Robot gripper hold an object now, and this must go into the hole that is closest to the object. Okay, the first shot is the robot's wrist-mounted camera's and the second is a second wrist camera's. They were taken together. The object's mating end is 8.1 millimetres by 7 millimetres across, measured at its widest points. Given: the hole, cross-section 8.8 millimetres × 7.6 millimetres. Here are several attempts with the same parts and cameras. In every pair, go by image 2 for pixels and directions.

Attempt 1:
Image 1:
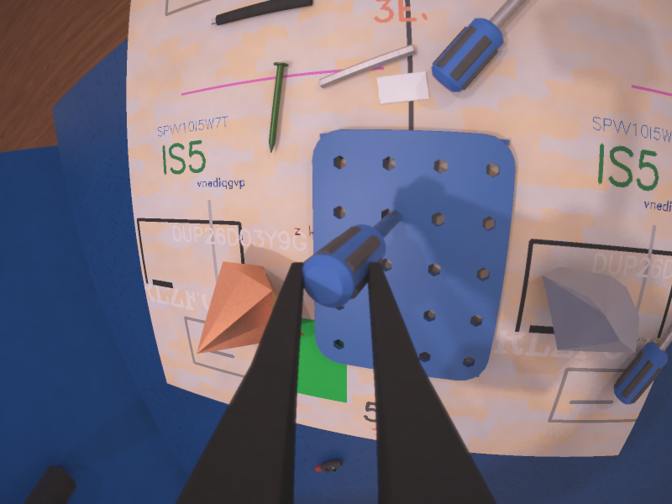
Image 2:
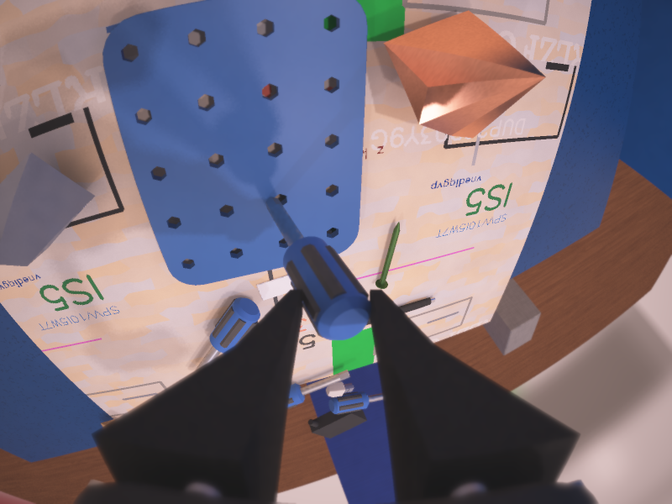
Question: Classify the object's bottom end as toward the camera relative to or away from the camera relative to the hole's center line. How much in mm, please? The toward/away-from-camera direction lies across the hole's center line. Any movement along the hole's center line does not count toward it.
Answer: toward, 0.9 mm
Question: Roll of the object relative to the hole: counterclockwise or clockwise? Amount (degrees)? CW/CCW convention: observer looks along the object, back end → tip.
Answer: 0 degrees
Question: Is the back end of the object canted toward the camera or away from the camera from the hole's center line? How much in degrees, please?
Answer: toward, 4 degrees
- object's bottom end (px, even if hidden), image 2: (272, 202)

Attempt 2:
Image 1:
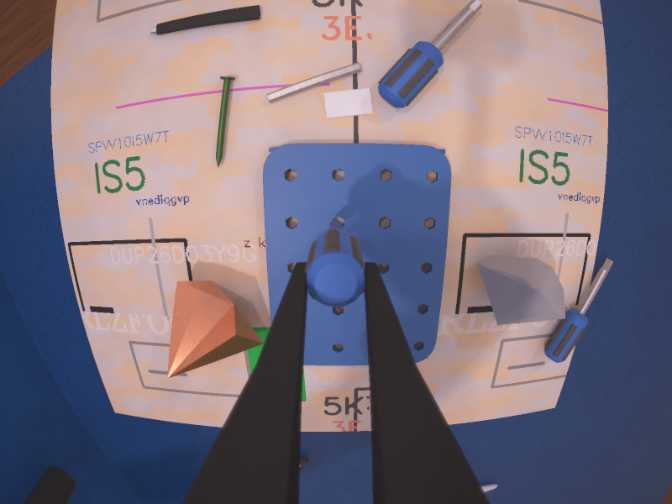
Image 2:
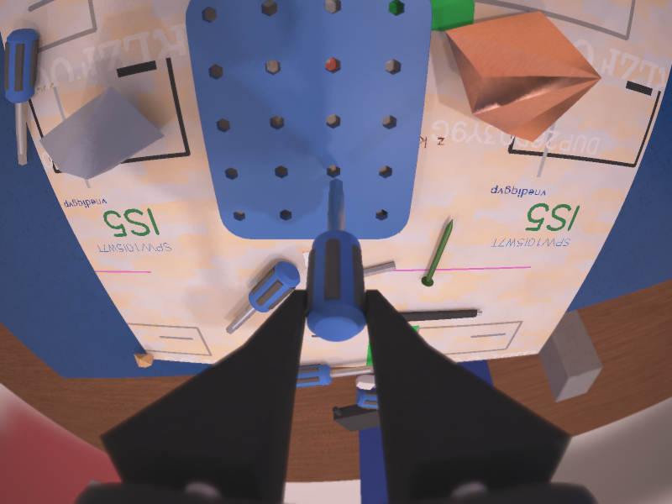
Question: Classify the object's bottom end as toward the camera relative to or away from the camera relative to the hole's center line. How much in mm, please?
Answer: away, 1.2 mm
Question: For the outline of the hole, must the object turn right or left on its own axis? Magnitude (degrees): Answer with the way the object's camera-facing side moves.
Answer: 0 degrees
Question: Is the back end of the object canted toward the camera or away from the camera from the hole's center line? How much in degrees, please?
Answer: 0 degrees
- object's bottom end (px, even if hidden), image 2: (336, 184)

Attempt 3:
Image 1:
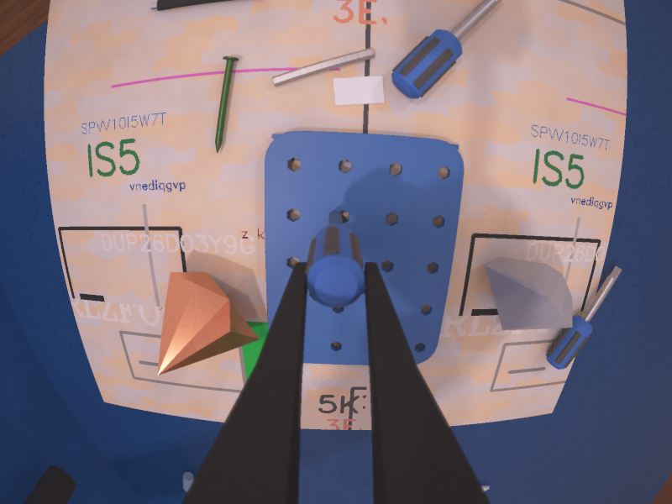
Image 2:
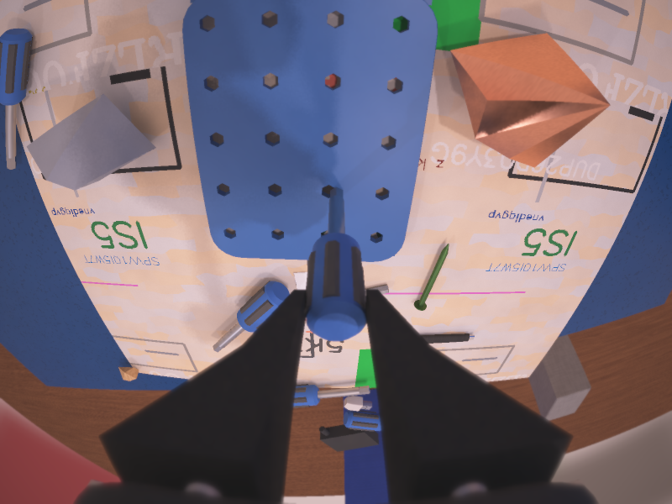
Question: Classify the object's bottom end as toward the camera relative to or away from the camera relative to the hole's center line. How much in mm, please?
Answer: away, 0.7 mm
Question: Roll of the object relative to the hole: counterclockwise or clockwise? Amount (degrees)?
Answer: counterclockwise, 4 degrees
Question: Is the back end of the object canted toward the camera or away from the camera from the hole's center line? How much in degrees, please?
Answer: toward, 2 degrees
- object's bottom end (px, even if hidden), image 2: (336, 193)

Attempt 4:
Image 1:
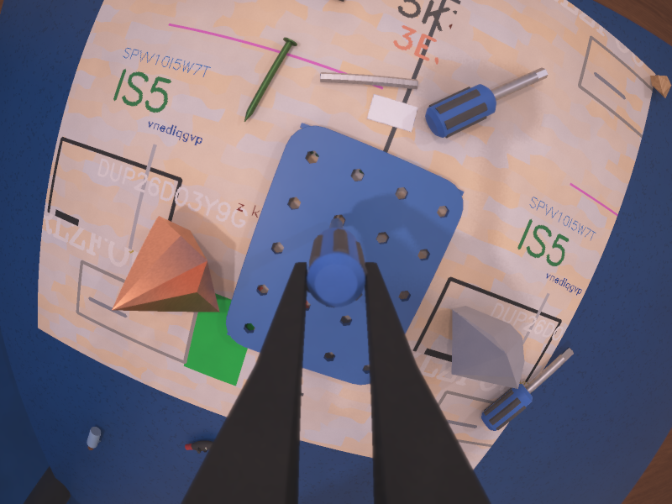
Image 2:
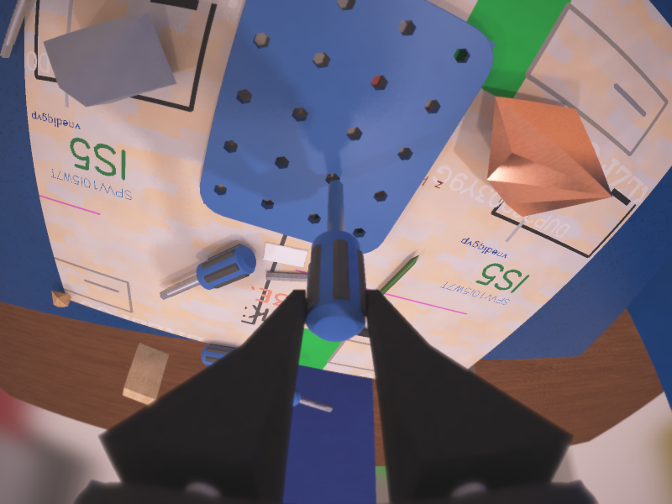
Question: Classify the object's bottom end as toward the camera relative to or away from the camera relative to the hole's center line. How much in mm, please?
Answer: toward, 0.8 mm
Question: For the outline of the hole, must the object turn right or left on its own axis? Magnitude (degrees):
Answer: right, 4 degrees
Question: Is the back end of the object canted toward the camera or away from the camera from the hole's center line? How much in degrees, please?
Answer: toward, 3 degrees
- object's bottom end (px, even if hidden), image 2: (335, 185)

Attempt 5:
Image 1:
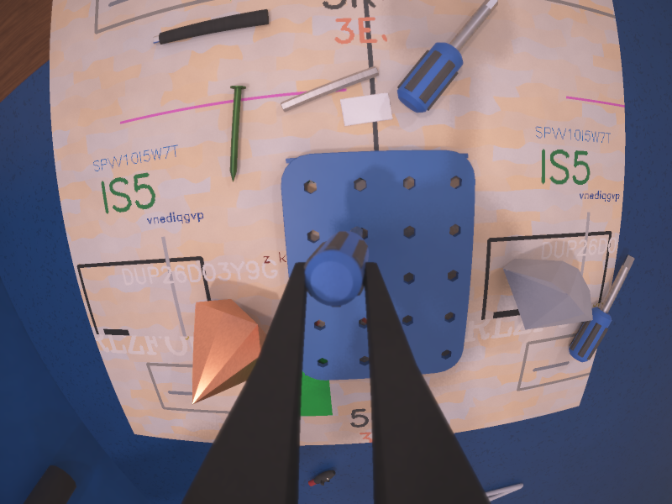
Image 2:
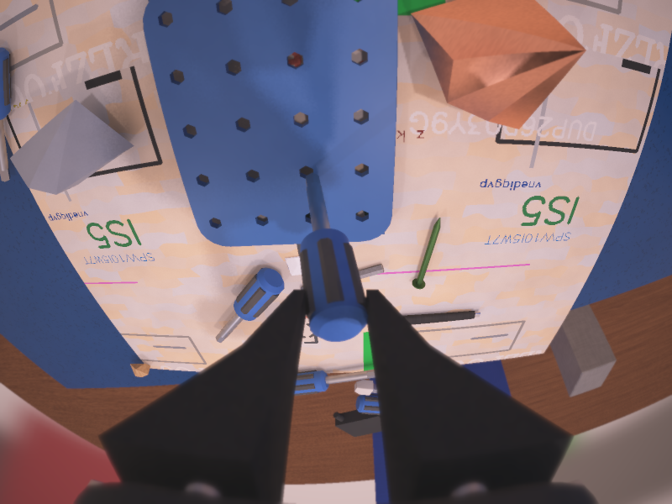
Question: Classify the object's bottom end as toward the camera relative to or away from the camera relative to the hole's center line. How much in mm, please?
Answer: away, 1.5 mm
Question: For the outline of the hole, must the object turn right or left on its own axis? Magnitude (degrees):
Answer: left, 5 degrees
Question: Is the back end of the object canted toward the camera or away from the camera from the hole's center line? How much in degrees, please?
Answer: away, 2 degrees
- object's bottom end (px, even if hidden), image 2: (312, 178)
